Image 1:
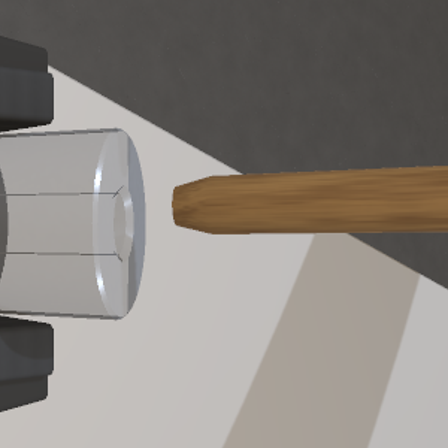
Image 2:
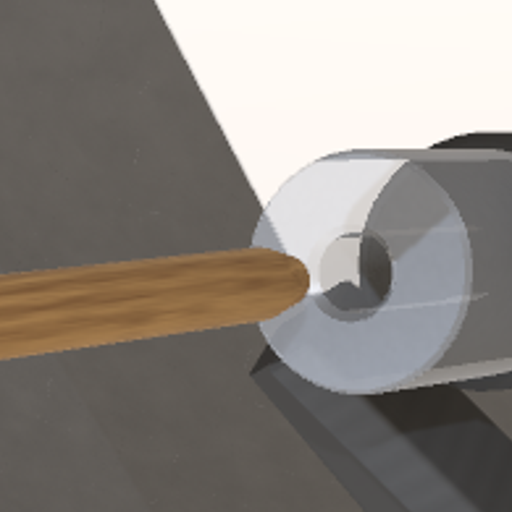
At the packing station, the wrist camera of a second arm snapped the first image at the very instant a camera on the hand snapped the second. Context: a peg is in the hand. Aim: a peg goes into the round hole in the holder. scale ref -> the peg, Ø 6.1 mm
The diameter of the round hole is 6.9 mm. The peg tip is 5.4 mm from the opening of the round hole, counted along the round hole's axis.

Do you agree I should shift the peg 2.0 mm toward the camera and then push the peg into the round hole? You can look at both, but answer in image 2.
Yes. It's already straight, so go ahead.
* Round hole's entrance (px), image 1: [124, 223]
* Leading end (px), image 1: [176, 206]
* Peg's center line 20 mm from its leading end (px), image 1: [390, 200]
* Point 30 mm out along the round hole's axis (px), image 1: [447, 223]
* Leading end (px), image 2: [287, 280]
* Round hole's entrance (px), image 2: [349, 273]
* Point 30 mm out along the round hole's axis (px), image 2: [99, 294]
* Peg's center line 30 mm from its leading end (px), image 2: [25, 313]
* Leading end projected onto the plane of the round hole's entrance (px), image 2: [328, 277]
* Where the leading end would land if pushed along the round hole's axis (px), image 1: [125, 206]
